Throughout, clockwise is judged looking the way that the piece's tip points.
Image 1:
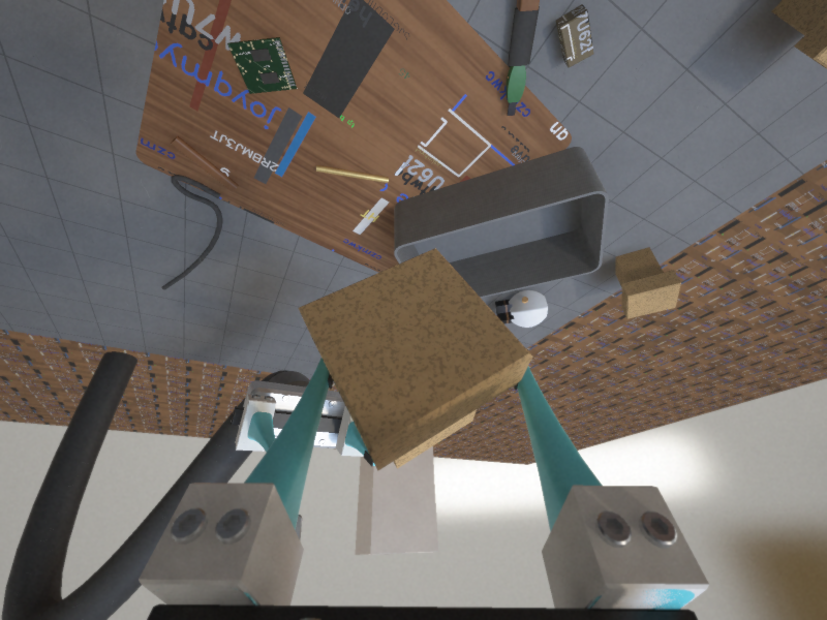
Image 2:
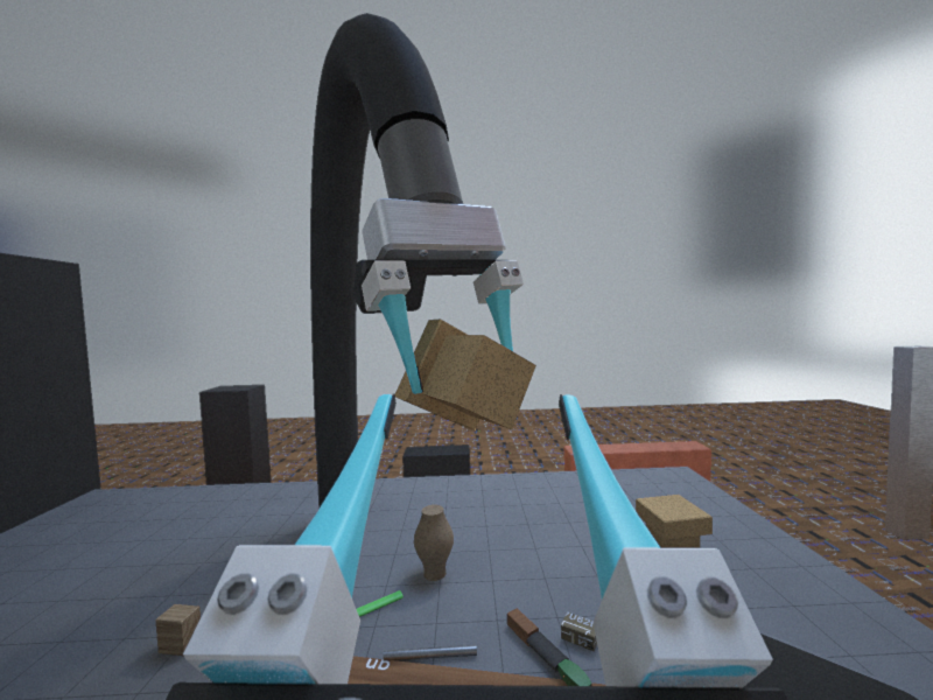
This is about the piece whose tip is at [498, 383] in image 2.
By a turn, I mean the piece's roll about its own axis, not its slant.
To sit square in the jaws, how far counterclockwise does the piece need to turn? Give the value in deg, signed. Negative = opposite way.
-31.6
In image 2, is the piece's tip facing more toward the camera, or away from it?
toward
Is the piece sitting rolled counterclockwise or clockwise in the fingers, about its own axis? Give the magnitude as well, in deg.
31.6 deg counterclockwise
